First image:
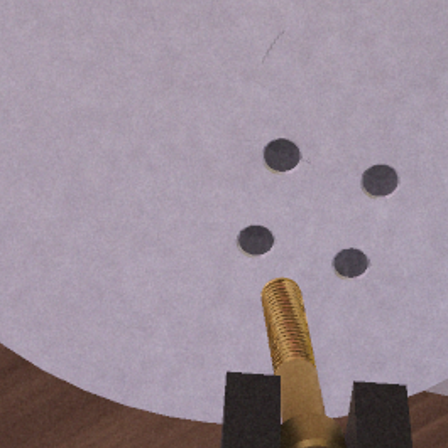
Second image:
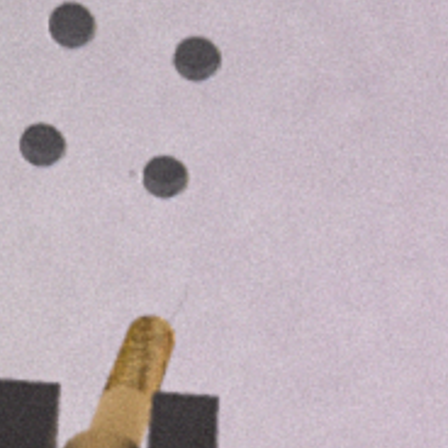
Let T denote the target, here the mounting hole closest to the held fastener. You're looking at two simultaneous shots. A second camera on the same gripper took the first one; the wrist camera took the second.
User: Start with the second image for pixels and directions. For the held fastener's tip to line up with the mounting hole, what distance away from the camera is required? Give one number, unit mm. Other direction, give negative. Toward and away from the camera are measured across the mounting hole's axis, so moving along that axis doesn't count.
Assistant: -4
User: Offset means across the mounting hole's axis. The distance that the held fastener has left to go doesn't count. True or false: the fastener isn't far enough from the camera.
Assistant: False
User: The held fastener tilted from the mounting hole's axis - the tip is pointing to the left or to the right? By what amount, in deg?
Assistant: right, 6°
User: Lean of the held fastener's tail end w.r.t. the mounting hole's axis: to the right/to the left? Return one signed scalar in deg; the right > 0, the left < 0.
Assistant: -6
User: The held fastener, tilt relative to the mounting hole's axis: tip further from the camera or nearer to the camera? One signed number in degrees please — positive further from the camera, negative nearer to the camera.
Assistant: -1
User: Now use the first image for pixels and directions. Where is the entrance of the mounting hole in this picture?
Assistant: (282, 156)
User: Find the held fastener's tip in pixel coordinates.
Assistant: (280, 293)
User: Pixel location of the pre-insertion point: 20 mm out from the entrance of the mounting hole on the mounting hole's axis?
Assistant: (281, 216)
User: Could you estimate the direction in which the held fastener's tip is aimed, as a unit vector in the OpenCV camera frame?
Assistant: [-0.17, -0.63, 0.75]
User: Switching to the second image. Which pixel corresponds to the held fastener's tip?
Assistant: (151, 336)
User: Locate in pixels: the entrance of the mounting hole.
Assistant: (164, 178)
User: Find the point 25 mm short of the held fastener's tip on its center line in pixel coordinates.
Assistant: (117, 430)
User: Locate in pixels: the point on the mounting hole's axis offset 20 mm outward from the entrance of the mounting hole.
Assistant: (159, 225)
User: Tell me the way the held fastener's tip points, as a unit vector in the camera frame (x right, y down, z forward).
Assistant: [0.08, -0.36, 0.93]
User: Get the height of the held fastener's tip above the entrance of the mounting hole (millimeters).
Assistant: 48 mm
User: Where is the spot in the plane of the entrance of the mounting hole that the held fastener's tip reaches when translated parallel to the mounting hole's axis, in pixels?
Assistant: (164, 204)
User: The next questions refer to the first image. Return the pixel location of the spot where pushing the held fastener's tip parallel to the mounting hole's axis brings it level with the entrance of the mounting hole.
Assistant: (281, 136)
